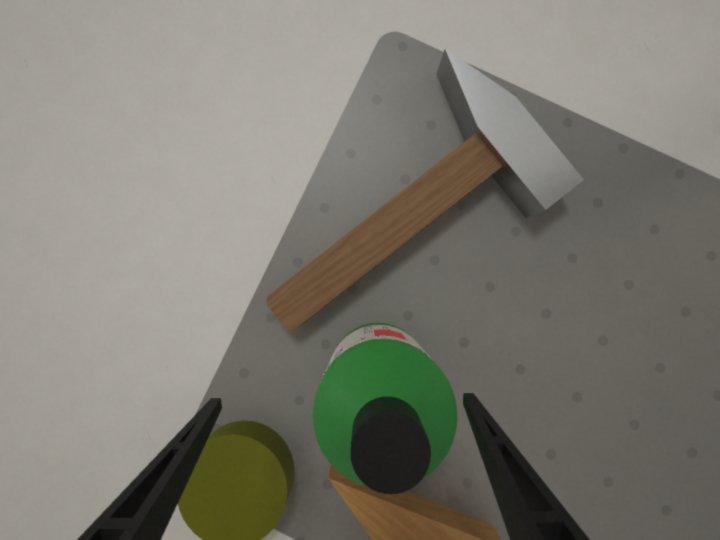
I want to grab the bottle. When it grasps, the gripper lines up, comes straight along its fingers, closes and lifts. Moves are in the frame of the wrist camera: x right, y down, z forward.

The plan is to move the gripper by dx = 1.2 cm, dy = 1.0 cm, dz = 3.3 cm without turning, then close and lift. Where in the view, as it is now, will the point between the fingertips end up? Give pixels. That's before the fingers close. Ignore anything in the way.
[371, 398]

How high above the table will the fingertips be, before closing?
8.2 cm

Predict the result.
It's held firmly, and lifts cleanly.

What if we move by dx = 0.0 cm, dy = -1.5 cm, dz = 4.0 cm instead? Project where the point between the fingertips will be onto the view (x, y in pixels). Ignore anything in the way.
[345, 342]

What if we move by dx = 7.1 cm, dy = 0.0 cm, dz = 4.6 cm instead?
[486, 370]
